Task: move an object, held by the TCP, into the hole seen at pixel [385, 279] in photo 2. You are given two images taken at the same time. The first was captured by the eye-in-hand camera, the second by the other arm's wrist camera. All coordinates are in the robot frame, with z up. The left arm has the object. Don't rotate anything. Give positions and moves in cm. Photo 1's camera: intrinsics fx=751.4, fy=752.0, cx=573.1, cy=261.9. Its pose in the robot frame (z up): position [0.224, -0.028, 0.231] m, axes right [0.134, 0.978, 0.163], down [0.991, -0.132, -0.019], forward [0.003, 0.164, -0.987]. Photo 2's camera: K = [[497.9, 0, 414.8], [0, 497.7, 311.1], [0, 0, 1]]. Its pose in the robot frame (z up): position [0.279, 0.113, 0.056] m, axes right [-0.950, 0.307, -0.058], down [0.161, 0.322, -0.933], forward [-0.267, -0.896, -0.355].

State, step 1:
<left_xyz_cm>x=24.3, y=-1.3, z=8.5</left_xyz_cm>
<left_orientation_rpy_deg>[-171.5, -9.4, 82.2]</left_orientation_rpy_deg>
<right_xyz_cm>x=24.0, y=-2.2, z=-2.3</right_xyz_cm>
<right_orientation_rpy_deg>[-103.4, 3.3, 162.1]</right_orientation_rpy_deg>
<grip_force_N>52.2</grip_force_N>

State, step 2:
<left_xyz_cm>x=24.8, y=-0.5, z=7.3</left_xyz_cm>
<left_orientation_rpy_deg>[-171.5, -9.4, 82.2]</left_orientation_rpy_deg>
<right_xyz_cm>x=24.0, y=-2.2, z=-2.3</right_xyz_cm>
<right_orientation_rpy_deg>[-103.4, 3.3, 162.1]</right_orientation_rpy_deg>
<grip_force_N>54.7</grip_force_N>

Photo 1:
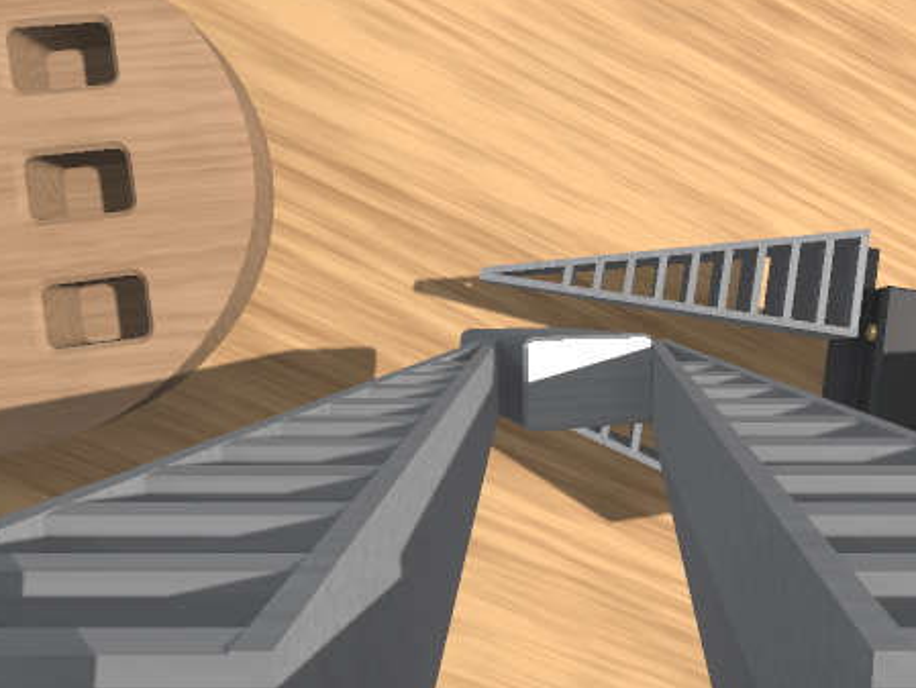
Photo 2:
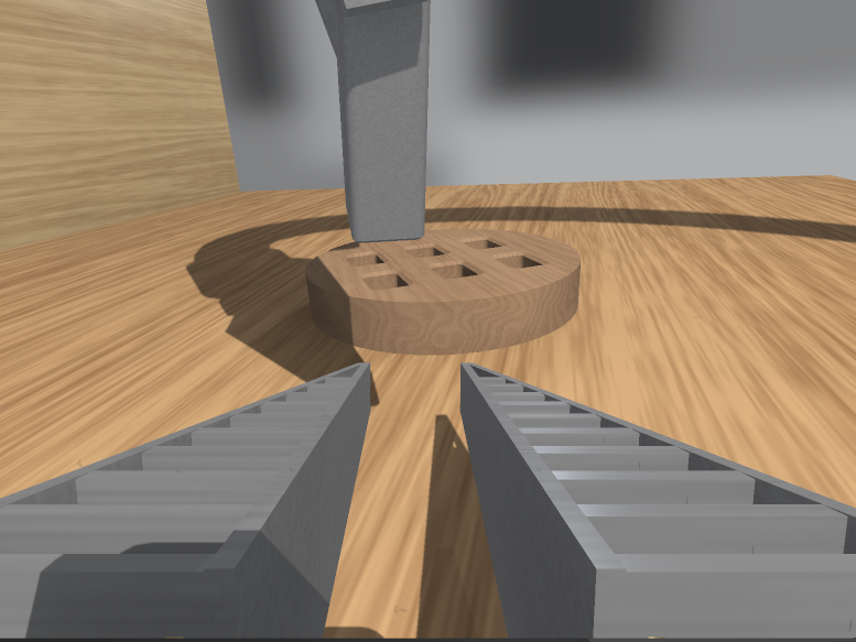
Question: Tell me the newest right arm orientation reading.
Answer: [-103.4, 3.3, 162.1]
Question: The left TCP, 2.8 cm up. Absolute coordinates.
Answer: x=24.8, y=-0.5, z=10.1
